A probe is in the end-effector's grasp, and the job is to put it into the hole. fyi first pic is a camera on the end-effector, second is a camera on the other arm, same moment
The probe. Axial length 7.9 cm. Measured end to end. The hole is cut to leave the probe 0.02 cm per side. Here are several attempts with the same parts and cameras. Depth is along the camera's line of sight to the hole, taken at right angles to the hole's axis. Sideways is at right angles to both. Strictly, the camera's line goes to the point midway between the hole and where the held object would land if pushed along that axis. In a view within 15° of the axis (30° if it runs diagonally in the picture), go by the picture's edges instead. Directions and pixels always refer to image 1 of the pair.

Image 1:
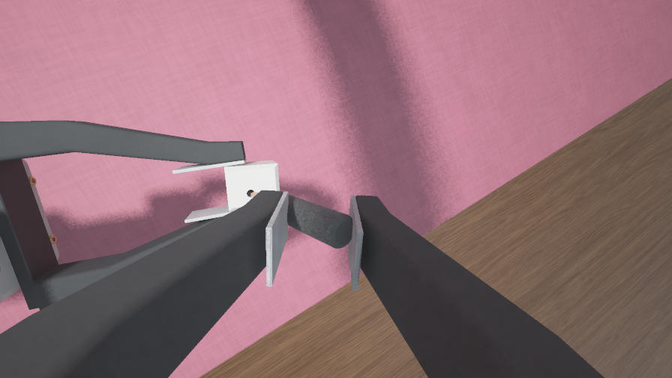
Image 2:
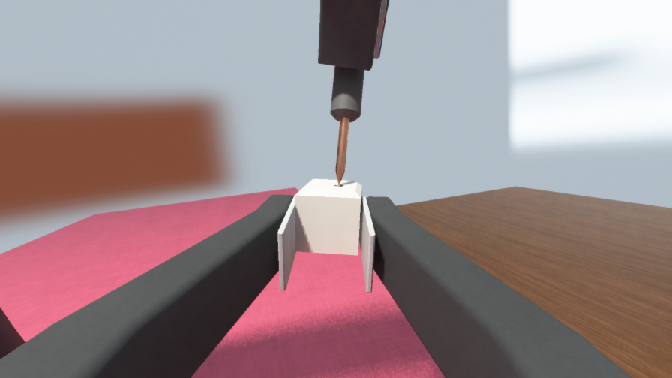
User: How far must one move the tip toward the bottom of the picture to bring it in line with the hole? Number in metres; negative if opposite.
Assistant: 0.0000

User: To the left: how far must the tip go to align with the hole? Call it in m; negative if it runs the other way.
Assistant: -0.0001
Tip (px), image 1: (250, 193)
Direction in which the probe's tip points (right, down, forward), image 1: [-0.62, -0.17, 0.77]

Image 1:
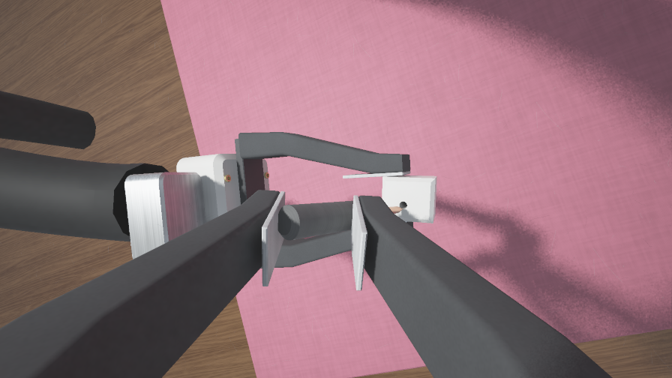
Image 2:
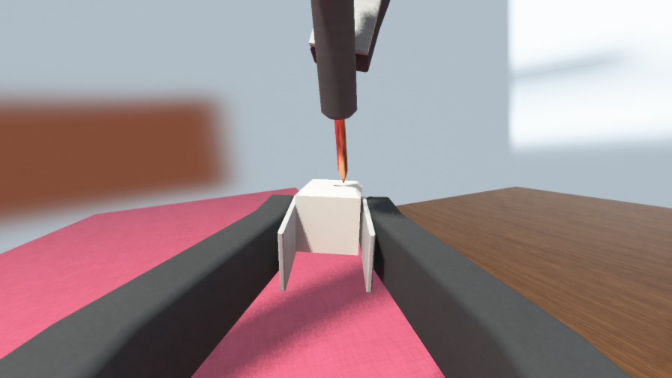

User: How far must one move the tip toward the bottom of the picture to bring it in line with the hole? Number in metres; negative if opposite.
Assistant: -0.0018

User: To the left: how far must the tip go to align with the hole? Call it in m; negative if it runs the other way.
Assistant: -0.0001
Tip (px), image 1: (402, 209)
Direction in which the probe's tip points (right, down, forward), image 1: [0.66, -0.03, 0.75]

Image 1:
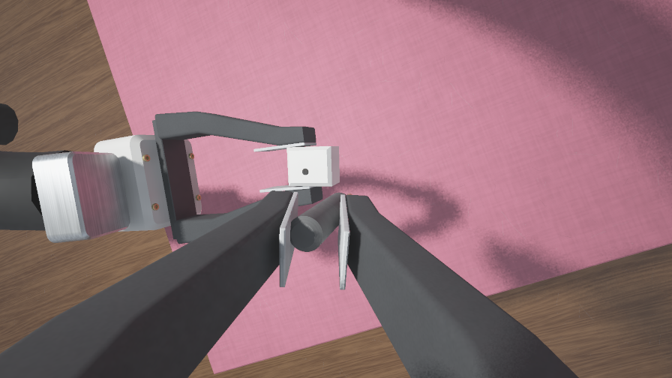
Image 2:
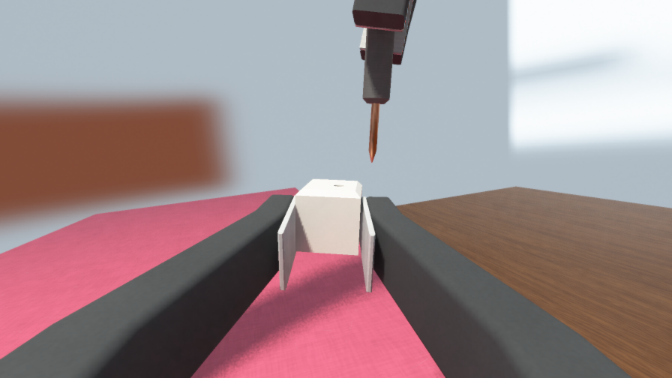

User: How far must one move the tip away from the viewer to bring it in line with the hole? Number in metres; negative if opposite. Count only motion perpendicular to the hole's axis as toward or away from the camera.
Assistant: +0.0215

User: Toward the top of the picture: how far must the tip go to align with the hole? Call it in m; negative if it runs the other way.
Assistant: +0.0232
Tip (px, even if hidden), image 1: (351, 195)
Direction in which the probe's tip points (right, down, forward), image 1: [0.24, -0.17, 0.96]

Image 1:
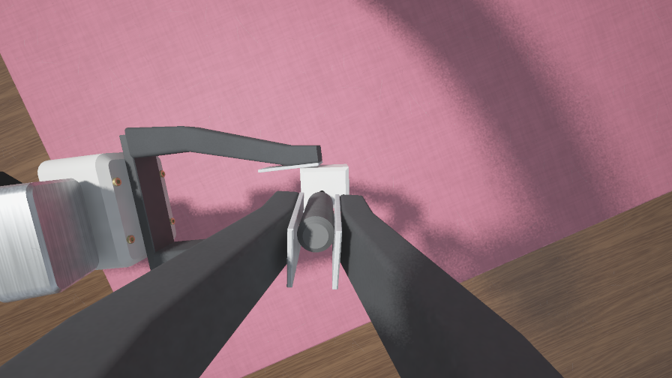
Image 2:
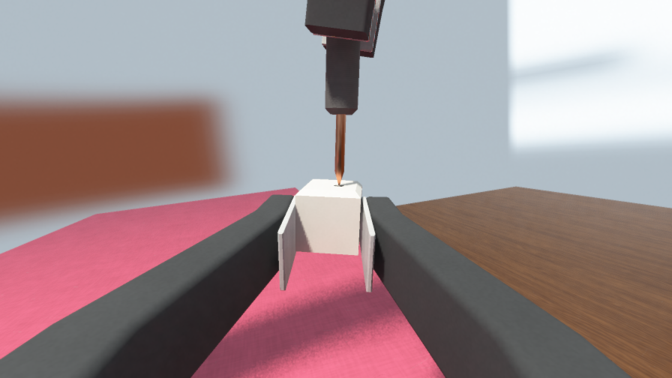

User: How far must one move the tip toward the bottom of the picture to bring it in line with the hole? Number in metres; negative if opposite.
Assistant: 0.0000

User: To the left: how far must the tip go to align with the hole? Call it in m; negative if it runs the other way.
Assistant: 0.0000
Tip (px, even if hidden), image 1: (321, 194)
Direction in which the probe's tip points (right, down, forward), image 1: [-0.03, -0.17, 0.98]

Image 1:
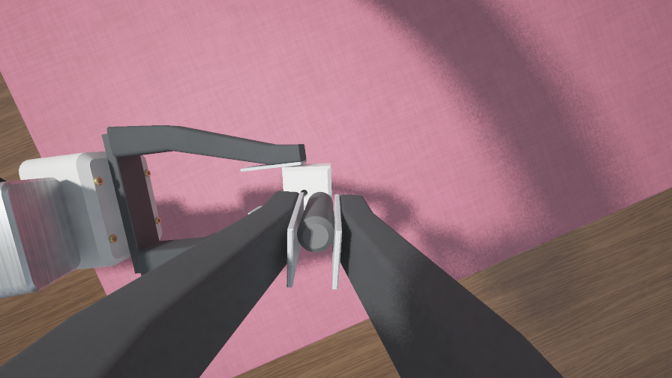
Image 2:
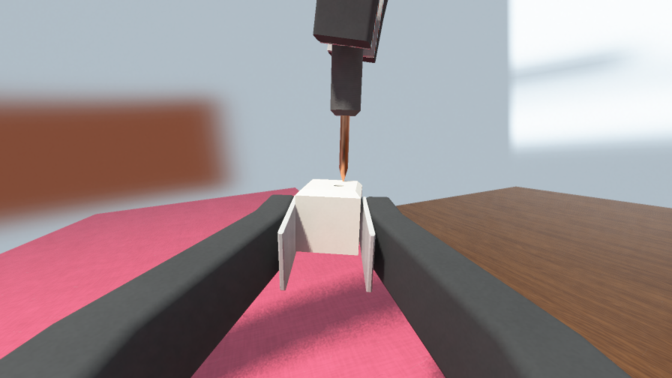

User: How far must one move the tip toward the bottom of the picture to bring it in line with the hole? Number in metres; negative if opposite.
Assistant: -0.0005

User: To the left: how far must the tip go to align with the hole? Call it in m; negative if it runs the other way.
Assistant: +0.0100
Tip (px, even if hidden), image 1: (321, 194)
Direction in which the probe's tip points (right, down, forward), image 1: [-0.03, -0.17, 0.98]

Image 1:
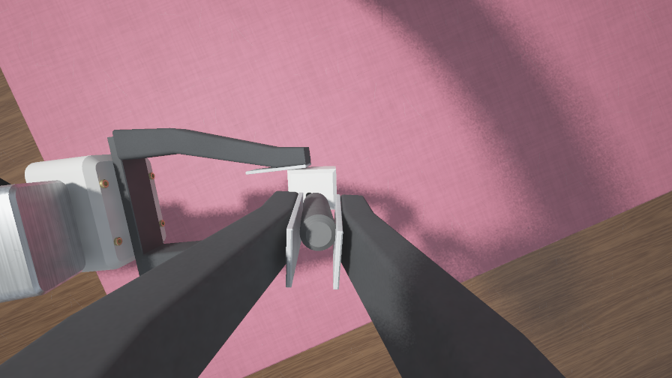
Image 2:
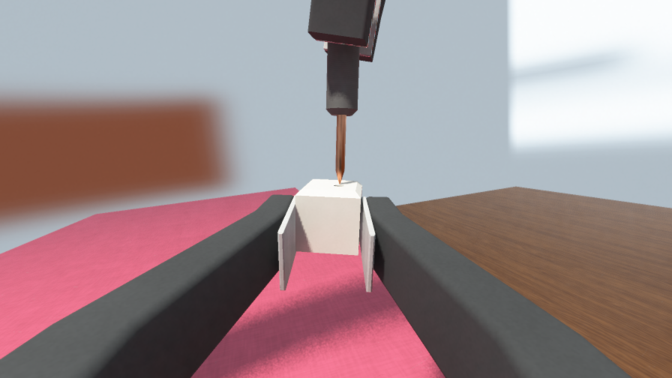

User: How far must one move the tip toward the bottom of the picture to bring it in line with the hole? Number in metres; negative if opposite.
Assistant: +0.0001

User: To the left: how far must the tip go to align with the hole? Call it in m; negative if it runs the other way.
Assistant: +0.0031
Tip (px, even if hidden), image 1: (314, 195)
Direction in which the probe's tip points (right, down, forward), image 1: [-0.09, -0.15, 0.98]
